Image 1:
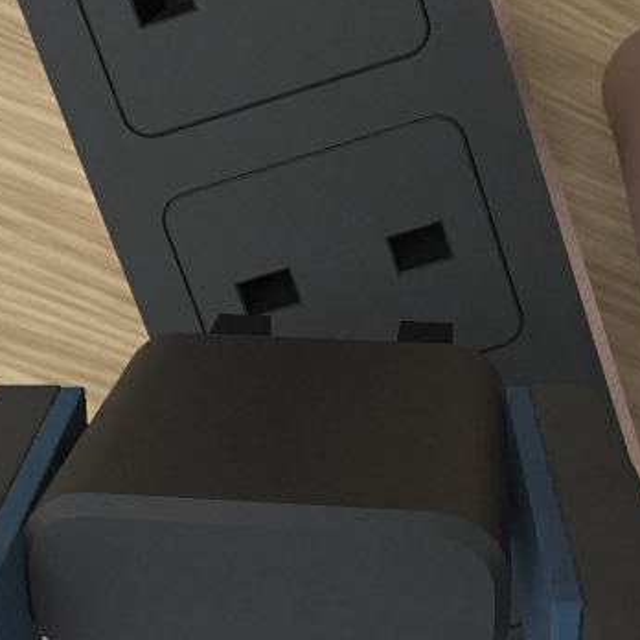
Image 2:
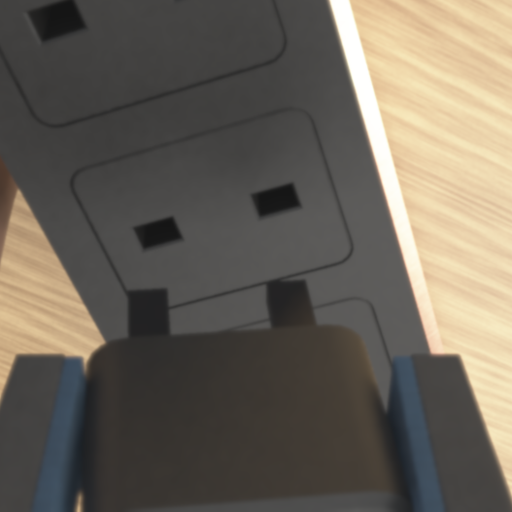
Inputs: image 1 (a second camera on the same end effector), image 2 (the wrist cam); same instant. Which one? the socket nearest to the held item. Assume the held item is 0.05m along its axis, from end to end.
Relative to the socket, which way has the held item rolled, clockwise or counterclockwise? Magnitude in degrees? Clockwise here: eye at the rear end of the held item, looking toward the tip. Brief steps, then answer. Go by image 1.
Across its tip, its midline runs from [220, 326] to [453, 336]
Matched to the socket, that would run from [227, 360] to [447, 302]
So it's rolled about 18° clockwise
Answer: 18° clockwise
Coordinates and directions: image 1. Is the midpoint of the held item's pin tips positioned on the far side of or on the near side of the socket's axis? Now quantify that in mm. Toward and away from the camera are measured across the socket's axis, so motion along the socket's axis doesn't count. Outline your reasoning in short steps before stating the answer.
Image 1: tip at [335, 331], socket at [344, 271]
Image 2: tip at [217, 292], socket at [215, 218]
Let g be the gap along the axis, d the offset away from image 1's camera, and s the offset to the right in image 1
s ≈ -0.2 mm
In image 1 it looks 7.3 mm out along the axis: 0.35 g + 0.93 d = 7.3
In image 2 it looks 11.9 mm out along the axis: 0.59 g - 0.8 d - 0.09 s = 11.9
Solving: g = 20.4 mm, d = 0.2 mm
Answer: 0.2 mm to the far side
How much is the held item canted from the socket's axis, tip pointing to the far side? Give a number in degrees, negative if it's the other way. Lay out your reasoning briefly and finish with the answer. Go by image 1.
If it were straight, the held item would be seen about 24° from end-on
It's seen about 26° from end-on
Its rear end leans 26 - 24 = 2° to the far side, so its tip points to the near side
Answer: -2
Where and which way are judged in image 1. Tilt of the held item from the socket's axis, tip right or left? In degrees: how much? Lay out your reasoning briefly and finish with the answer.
Tip at [335, 331]
30 mm back along its center line: [296, 465]
If it were straight, that would be at [320, 458]
The difference has a component of 22.8 px left
At about 10.37 px/mm, that's 22.8 / 10.37 = 2.2 mm
Its rear end leans asin(2.2 / 30) = 4° that way, so its tip points right
Answer: 4° right
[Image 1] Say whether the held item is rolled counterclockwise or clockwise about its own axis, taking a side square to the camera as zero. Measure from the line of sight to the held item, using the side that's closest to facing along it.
counterclockwise
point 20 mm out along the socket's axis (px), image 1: [337, 330]
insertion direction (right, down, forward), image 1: [0.02, -0.22, 0.97]
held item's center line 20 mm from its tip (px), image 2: [228, 379]
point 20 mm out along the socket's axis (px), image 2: [215, 291]
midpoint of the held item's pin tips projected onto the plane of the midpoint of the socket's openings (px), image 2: [216, 218]
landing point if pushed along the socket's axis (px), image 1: [342, 271]
